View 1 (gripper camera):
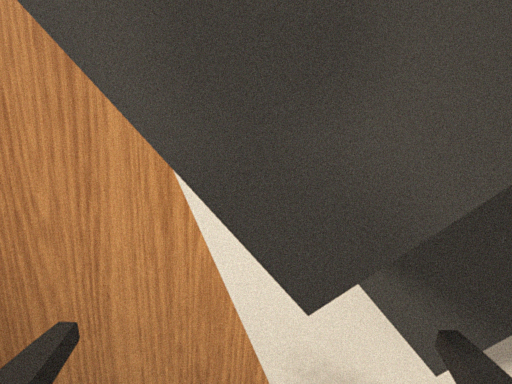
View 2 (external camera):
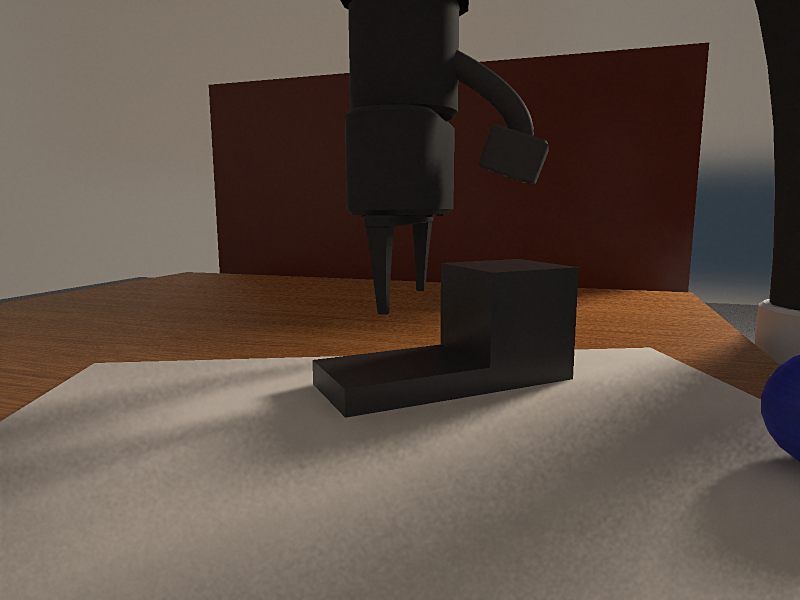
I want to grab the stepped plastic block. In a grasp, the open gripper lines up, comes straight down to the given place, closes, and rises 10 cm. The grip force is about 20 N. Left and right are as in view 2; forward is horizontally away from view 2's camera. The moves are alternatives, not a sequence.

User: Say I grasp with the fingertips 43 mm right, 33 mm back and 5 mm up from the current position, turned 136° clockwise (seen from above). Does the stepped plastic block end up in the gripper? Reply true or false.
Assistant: true

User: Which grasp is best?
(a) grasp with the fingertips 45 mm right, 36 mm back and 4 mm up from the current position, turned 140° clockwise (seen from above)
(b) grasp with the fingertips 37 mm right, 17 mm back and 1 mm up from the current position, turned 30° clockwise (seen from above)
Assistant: (a)

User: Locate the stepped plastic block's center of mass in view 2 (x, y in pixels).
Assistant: (481, 332)

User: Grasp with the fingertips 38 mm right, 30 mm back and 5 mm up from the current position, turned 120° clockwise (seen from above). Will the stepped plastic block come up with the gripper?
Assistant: Yes.

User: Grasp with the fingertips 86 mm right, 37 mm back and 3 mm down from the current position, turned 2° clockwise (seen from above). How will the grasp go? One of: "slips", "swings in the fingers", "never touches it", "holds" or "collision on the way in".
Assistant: slips

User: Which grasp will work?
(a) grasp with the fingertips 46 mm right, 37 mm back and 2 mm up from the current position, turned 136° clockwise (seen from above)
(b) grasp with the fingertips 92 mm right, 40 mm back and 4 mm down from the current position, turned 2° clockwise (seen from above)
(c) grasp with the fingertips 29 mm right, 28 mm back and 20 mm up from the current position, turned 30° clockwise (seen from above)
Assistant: (a)

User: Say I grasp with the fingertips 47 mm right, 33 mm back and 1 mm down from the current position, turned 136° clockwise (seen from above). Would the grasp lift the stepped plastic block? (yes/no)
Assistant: yes

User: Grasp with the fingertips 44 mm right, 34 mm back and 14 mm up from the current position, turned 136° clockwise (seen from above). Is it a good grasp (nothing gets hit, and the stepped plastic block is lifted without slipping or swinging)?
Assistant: Yes.
